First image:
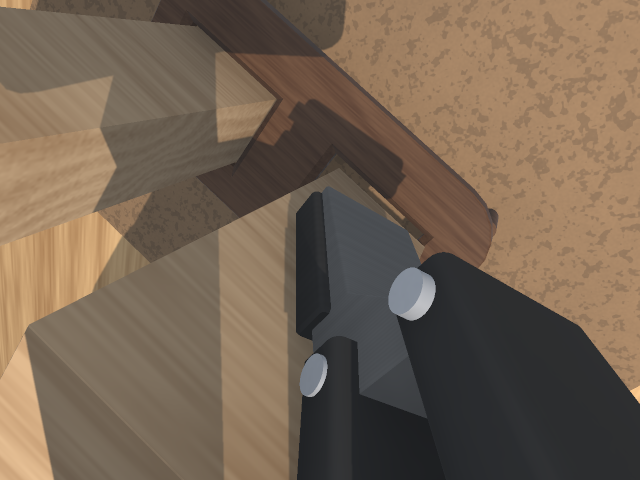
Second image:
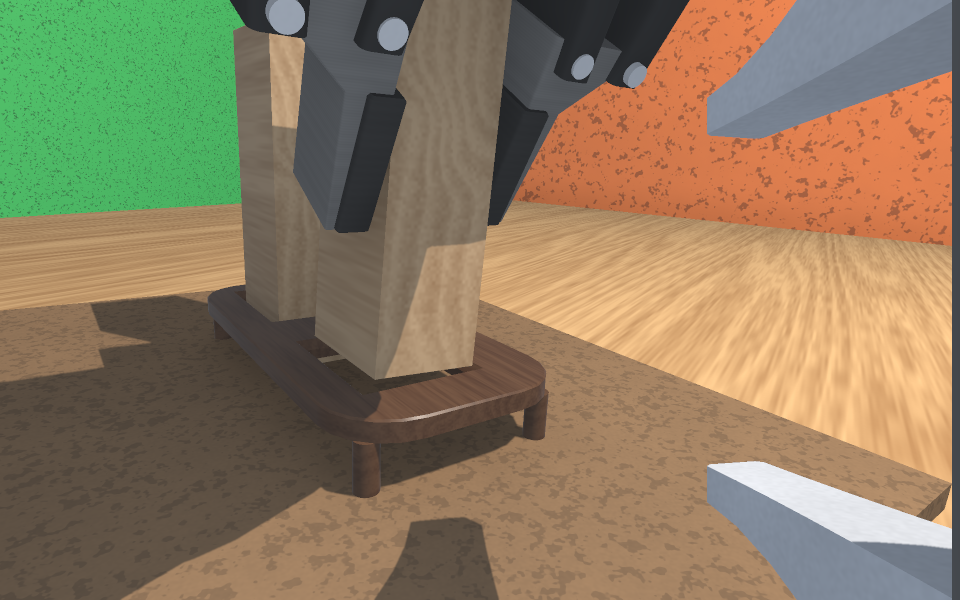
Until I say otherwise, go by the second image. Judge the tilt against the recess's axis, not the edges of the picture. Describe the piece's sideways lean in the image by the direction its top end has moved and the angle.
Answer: Right, 3°

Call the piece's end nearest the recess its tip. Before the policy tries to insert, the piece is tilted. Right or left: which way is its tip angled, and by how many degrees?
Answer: Left, 3 degrees

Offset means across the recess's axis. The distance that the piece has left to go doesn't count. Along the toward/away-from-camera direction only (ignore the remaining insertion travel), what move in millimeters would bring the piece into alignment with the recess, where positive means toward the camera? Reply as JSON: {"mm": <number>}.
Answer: {"mm": -3}

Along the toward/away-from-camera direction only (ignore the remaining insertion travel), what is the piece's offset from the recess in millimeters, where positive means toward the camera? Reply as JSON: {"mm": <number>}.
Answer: {"mm": 3}

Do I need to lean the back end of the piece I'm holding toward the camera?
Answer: Yes.

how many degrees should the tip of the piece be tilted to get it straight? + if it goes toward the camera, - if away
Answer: -2°

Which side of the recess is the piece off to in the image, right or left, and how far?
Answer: Right, 1 mm

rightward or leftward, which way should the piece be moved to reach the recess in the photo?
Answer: leftward

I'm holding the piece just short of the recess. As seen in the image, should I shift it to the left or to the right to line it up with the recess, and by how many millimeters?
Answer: To the left, 1 mm
